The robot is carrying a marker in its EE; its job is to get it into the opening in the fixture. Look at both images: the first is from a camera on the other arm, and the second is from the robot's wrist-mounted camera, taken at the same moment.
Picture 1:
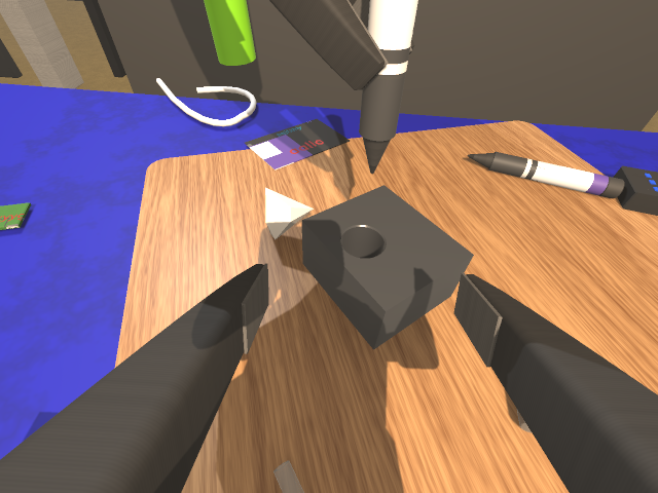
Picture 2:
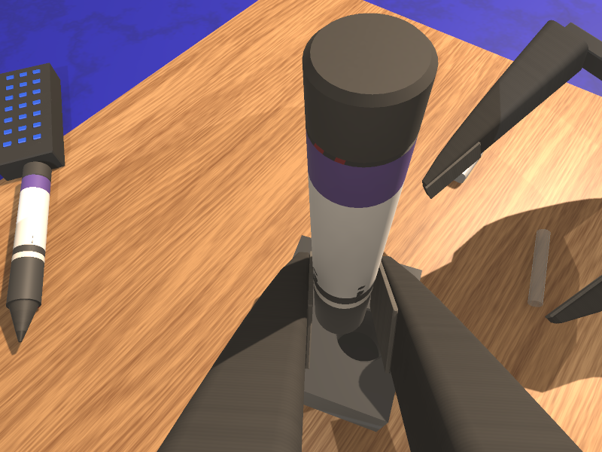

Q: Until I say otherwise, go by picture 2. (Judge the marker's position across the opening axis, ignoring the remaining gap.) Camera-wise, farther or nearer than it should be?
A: Nearer
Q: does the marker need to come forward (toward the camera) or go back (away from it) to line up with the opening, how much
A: back, 10.7 mm
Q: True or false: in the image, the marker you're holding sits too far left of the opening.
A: True
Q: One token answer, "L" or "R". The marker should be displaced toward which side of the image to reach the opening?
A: R
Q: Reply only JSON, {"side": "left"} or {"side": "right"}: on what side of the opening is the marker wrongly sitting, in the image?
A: {"side": "left"}
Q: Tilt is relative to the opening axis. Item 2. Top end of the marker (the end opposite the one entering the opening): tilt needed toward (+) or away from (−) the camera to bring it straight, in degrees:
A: -2.7°
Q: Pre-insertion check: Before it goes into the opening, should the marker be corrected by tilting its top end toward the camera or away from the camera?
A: Its top end should be tilted 2.7° away from the camera.
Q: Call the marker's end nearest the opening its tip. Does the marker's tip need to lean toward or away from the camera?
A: It needs to lean toward the camera.
